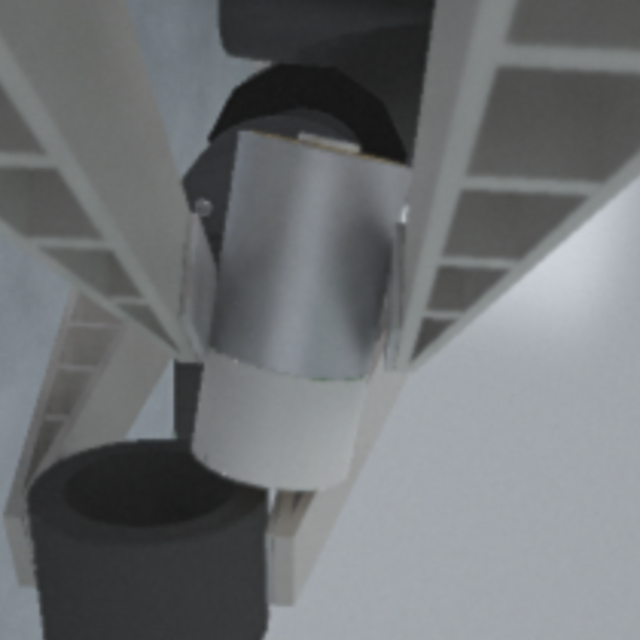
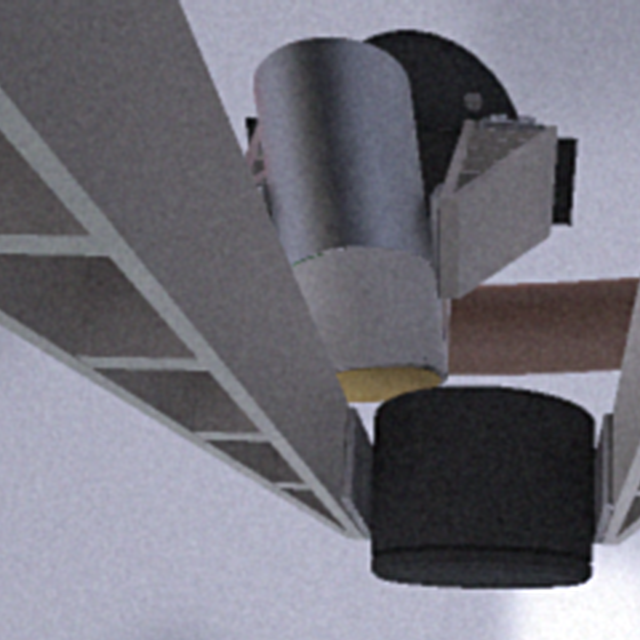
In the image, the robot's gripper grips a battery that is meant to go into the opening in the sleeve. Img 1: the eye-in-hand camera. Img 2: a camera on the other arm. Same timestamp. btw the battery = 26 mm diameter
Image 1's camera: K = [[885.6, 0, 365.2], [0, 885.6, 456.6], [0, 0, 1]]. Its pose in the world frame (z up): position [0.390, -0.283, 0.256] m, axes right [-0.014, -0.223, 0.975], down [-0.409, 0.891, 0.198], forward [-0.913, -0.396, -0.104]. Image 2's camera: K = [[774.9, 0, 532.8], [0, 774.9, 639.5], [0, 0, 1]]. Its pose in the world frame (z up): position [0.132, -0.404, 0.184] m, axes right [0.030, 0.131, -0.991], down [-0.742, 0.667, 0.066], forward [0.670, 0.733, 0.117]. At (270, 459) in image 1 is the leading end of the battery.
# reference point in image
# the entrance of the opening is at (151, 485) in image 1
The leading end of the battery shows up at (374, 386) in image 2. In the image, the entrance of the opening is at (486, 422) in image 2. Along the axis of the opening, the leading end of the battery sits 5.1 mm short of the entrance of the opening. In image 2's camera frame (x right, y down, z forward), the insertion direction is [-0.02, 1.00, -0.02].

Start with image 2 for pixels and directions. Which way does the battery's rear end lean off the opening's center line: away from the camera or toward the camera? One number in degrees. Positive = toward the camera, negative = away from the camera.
5
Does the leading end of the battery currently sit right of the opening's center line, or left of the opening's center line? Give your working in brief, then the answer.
Tip at (374, 386), opening at (486, 422)
Gap along the axis ≈ 5.1 mm
Pushed straight in, it lands at (374, 415)
Its miss has a component of 112.2 px left
Scale that way ≈ 5.69 px/mm
Offset = 112.2 / 5.69 = 19.7 mm
So: Left
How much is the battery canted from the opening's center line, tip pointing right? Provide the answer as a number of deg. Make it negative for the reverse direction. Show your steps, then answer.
Tip at (374, 386)
50 mm back along its center line: (332, 87)
If it were straight, that would be at (381, 105)
The difference has a component of 47.0 px left
At about 5.92 px/mm, that's 47.0 / 5.92 = 7.9 mm
Its rear end leans asin(7.9 / 50) = 9° that way, so its tip points right
So: 9
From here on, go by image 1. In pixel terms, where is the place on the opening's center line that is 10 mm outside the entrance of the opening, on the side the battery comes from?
(148, 430)
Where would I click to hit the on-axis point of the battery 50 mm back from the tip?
(327, 147)
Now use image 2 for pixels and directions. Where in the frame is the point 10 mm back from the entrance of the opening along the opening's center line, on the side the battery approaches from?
(487, 366)
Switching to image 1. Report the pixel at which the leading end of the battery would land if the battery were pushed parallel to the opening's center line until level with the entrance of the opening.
(270, 487)
